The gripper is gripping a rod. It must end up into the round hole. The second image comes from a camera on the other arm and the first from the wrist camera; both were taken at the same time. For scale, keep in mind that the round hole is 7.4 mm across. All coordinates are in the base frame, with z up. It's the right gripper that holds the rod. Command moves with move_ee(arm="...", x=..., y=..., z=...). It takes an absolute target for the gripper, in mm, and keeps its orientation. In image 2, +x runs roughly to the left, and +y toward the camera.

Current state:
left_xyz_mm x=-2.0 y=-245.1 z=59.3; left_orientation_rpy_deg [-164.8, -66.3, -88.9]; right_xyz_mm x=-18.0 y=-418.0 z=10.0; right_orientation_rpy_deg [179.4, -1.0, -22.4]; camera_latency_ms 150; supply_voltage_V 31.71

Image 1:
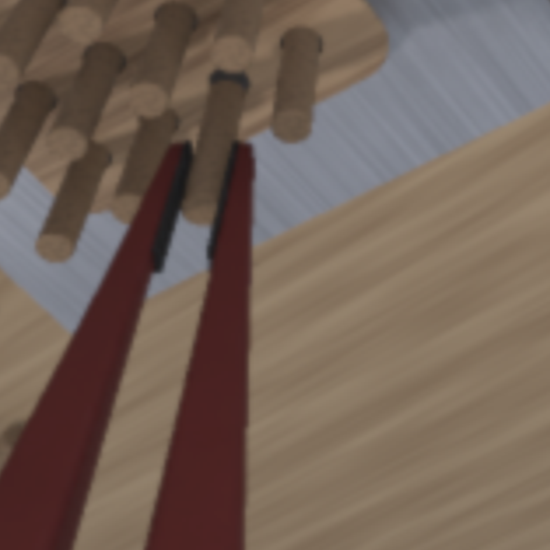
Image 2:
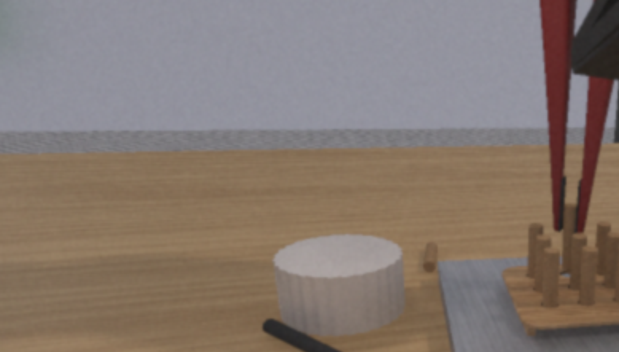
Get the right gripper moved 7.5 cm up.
move_ee(arm="right", x=-18.0, y=-418.0, z=85.0)
